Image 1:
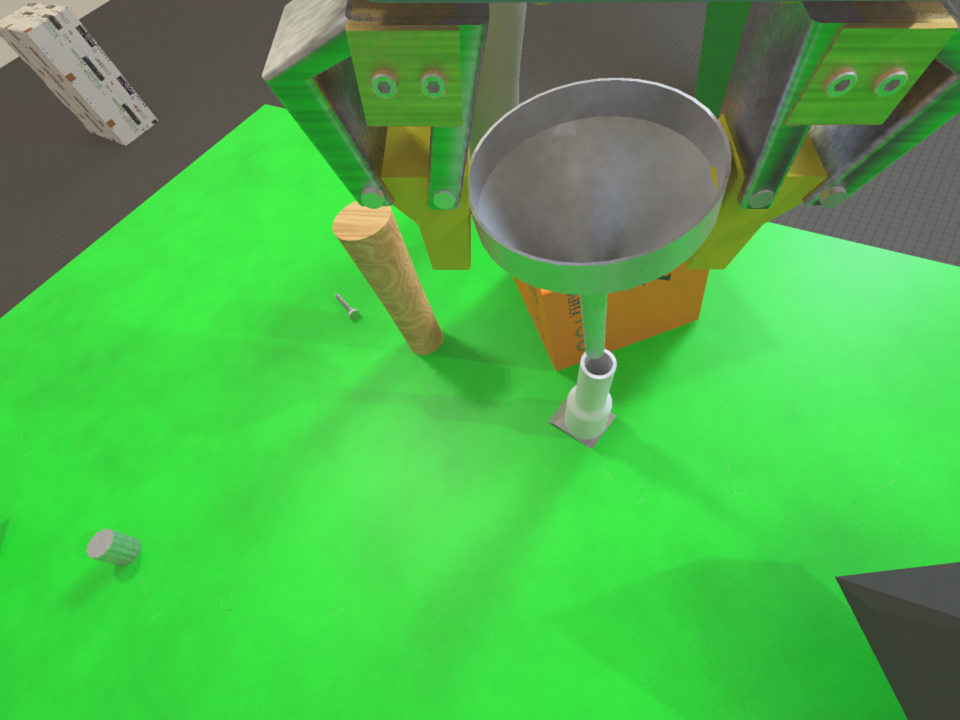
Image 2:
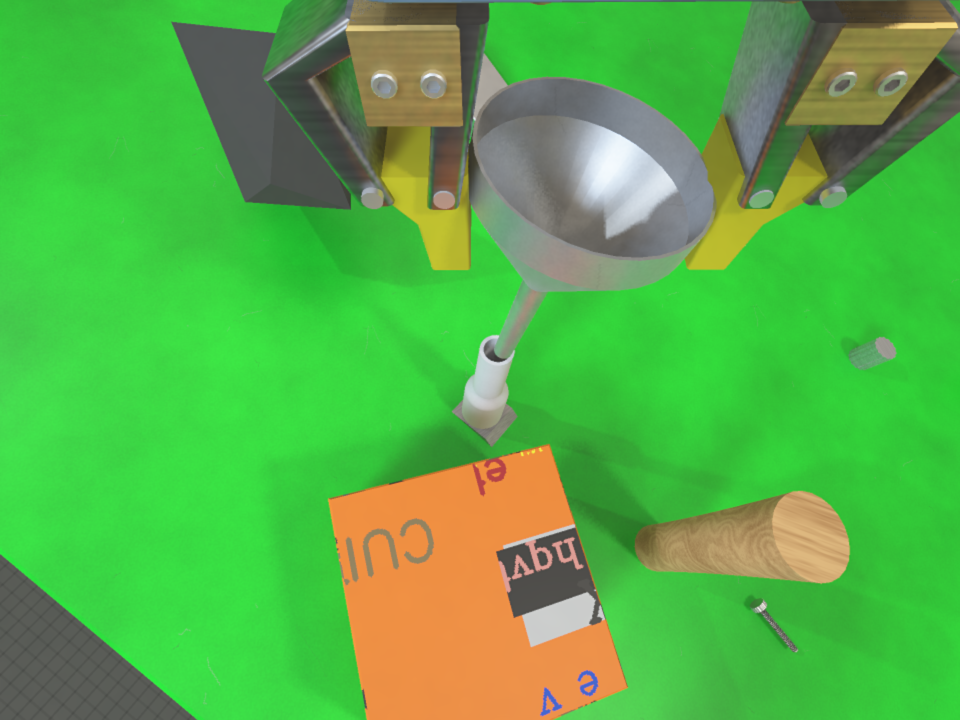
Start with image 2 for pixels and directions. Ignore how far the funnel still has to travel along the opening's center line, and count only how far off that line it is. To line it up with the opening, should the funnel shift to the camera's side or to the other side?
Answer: the other side

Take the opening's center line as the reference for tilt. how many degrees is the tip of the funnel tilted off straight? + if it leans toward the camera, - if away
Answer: +2°

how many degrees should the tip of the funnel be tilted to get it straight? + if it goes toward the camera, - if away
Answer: -2°

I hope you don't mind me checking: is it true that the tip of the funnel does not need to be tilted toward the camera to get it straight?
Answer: Yes

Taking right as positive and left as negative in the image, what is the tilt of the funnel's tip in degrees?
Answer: -6°

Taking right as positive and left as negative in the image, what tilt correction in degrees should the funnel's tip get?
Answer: 6°

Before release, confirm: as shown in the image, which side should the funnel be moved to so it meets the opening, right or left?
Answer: Left
